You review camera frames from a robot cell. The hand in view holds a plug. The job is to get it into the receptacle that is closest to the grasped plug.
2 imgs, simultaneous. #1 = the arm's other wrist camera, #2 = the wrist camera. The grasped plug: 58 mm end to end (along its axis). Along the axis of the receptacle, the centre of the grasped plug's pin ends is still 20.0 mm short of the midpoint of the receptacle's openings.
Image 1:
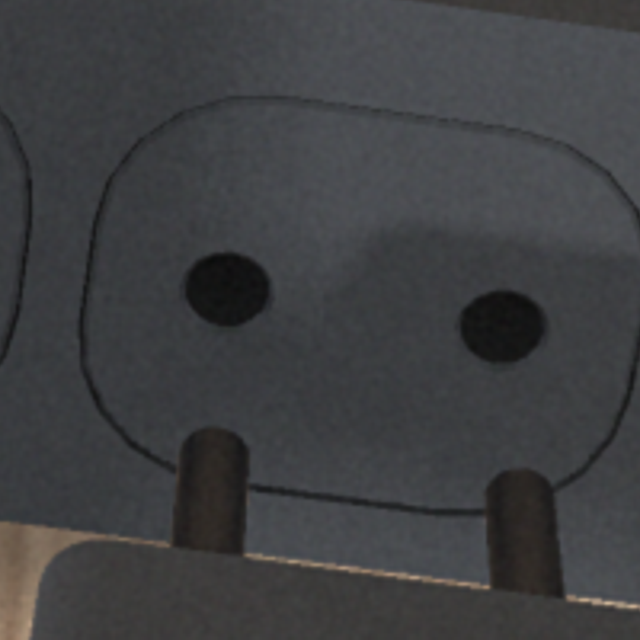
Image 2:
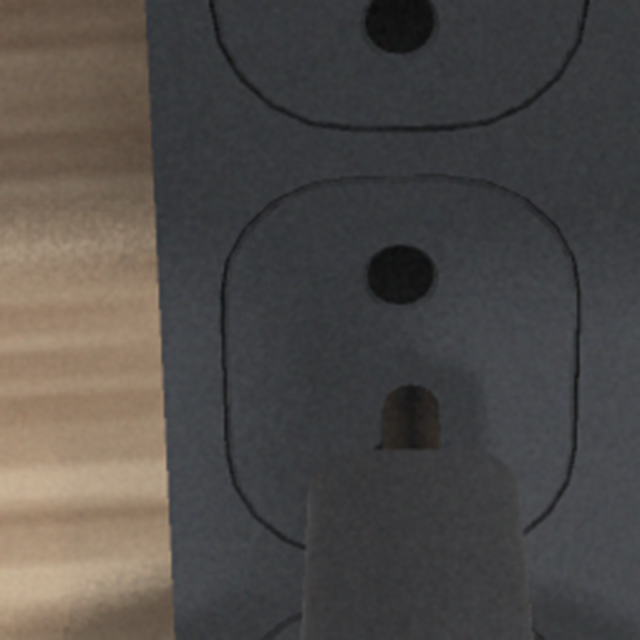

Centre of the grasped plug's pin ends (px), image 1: (367, 472)
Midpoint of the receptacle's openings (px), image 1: (364, 312)
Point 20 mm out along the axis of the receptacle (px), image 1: (365, 481)
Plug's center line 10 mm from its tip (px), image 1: (367, 571)
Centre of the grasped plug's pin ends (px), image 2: (411, 510)
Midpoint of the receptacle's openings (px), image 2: (401, 375)
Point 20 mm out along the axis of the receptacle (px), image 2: (402, 510)
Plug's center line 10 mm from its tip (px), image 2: (412, 588)
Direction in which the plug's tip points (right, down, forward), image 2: [-0.01, -0.36, 0.93]
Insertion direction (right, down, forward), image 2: [-0.02, -0.36, 0.93]
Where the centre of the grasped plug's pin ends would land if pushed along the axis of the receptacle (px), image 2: (408, 374)
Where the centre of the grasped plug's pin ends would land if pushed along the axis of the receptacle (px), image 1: (366, 304)
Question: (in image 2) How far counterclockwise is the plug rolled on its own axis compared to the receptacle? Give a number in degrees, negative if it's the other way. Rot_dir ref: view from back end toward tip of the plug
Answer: 0
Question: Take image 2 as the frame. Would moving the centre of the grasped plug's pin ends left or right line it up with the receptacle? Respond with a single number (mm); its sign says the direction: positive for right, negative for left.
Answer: -0.6
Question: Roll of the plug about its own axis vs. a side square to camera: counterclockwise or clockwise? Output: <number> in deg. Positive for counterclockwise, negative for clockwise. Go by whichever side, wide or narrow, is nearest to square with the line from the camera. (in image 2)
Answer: -1
